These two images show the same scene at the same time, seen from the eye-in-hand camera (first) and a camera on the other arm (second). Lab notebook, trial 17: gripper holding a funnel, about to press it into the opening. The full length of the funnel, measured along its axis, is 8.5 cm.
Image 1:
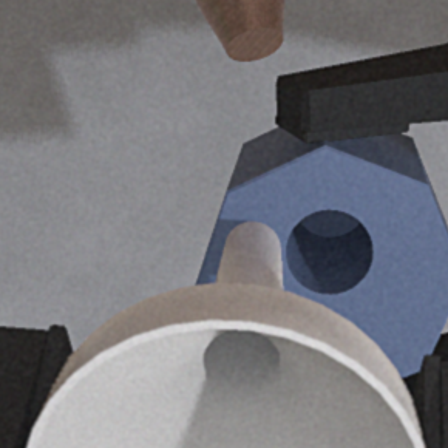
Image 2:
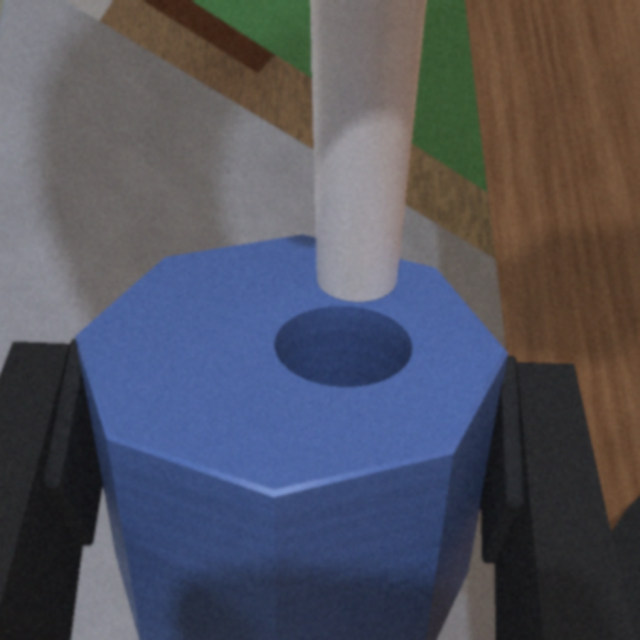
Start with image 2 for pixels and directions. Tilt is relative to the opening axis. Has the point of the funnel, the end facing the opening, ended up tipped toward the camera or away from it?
Away from it

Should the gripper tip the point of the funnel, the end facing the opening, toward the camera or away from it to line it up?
Toward the camera

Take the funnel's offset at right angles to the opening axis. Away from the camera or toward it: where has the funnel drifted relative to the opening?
Away from it

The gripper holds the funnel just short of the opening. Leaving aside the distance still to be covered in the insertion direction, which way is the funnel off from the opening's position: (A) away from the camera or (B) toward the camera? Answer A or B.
A

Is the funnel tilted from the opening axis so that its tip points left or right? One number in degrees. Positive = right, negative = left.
0

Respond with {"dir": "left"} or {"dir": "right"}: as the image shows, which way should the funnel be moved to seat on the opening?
{"dir": "left"}

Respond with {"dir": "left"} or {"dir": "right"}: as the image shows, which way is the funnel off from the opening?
{"dir": "right"}
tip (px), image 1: (252, 248)
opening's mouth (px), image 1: (329, 253)
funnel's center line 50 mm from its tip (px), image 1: (241, 367)
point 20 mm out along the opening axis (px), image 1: (329, 292)
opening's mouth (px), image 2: (343, 344)
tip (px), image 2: (356, 277)
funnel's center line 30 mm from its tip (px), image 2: (366, 31)
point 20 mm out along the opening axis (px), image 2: (350, 180)
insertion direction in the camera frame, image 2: [-0.02, 0.74, 0.67]
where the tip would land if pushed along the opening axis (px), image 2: (356, 280)
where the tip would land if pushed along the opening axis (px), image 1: (253, 248)

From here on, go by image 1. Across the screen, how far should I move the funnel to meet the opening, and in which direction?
14 mm to the right
